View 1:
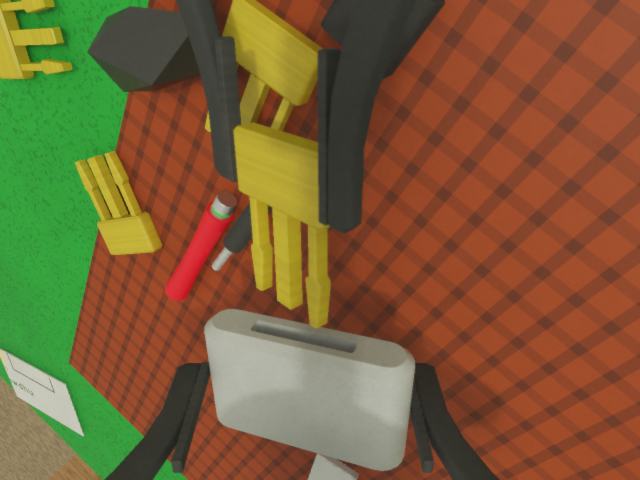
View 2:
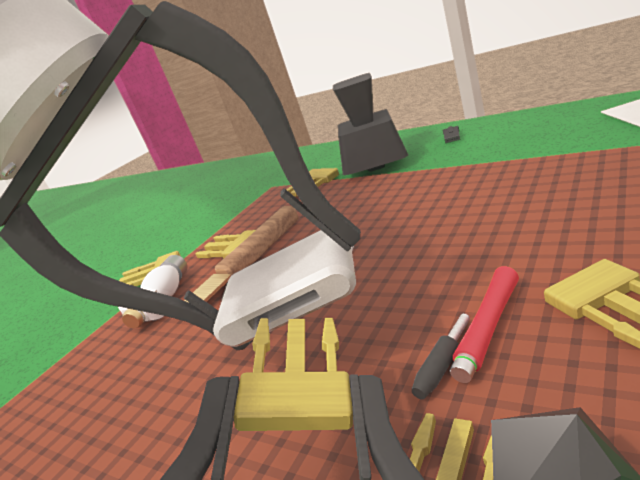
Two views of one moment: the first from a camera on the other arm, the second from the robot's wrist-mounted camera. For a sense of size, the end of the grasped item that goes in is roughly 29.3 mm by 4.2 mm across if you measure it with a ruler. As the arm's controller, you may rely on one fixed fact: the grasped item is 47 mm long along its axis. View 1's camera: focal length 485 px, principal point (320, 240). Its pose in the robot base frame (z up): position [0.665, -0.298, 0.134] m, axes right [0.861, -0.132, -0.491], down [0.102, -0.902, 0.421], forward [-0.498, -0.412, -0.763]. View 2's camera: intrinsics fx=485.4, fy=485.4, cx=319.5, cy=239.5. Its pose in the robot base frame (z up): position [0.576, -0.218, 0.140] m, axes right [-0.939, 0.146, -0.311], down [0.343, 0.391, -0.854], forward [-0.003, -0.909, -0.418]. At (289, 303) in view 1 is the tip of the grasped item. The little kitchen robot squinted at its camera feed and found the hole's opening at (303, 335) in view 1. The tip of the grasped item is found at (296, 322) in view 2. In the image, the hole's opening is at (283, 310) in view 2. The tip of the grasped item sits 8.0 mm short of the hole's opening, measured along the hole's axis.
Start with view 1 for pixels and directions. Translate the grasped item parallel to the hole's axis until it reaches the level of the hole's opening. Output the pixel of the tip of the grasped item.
(290, 326)
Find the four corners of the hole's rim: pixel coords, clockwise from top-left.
(257, 319), (358, 341), (353, 353), (249, 330)
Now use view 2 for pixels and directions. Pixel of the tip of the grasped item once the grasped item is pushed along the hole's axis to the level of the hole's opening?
(297, 310)
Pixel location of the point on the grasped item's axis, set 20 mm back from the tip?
(295, 359)
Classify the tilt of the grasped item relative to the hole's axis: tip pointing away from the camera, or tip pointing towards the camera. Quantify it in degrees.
1° towards
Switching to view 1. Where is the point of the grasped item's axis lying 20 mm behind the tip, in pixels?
(287, 238)
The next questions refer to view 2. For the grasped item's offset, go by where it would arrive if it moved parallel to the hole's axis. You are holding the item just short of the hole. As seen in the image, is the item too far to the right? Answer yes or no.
Yes
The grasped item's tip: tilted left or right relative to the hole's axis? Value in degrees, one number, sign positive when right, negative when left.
-1
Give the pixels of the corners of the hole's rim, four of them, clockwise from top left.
(246, 321), (314, 288), (321, 298), (253, 330)
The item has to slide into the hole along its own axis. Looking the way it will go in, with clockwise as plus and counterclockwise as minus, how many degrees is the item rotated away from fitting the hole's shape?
+29°
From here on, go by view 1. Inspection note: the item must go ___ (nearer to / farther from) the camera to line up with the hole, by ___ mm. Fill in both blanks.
Nearer to, 4 mm
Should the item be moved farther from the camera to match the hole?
No
